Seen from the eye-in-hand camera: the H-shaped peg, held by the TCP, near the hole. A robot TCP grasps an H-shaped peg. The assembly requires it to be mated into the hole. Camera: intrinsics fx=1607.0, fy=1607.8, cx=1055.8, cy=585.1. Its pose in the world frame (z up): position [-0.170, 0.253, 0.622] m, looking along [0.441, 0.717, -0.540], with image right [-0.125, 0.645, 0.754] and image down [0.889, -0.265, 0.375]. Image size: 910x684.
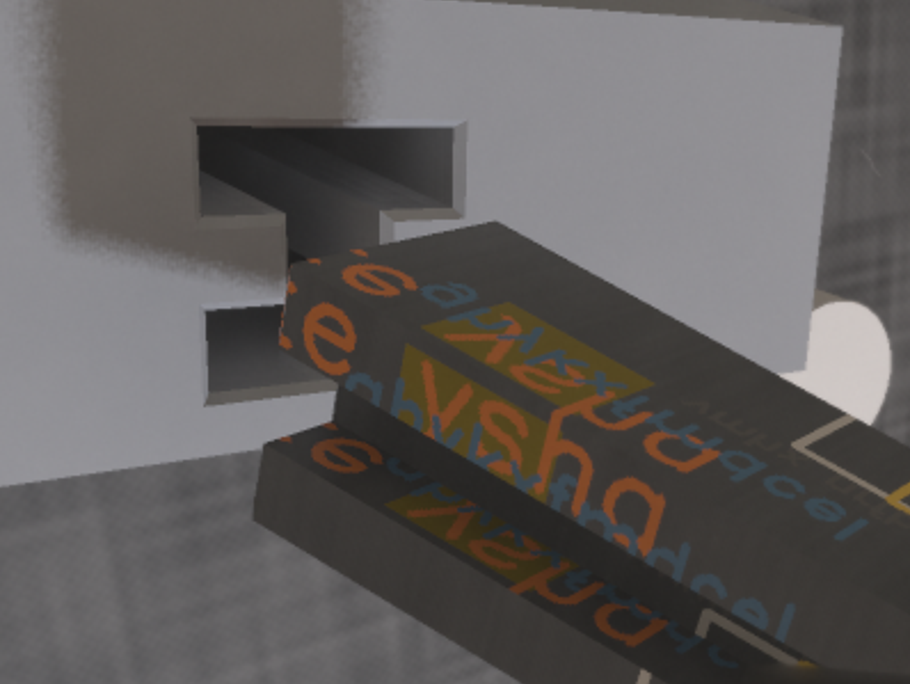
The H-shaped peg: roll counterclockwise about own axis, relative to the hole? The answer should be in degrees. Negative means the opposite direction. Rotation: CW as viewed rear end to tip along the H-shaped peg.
-1

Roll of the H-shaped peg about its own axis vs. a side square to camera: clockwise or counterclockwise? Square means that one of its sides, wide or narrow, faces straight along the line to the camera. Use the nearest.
Counterclockwise

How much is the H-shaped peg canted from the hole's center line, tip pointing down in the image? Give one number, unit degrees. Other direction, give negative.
-1

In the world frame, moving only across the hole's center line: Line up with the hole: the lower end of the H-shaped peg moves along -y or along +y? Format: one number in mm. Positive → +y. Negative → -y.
+7

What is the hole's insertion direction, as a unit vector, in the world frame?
[0.00, 0.00, -1.00]

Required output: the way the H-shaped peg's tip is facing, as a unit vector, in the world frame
[-0.24, -0.31, -0.92]

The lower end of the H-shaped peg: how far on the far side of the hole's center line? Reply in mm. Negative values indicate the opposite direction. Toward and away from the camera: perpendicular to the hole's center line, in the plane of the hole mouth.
-3

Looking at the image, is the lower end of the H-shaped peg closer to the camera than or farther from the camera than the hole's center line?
Closer

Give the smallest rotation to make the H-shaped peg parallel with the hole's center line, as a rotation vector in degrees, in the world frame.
[18, -14, 0]

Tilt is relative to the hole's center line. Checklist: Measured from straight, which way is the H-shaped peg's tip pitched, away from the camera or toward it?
The tip is pitched 23° toward the camera.

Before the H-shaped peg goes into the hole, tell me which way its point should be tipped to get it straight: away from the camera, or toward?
Away

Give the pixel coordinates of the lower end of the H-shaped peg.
(368, 359)

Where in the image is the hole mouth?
(339, 259)

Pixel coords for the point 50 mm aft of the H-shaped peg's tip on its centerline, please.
(804, 610)

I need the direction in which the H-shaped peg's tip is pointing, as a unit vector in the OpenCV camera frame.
[-0.86, -0.48, 0.17]

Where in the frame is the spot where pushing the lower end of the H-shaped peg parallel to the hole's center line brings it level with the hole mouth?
(277, 307)
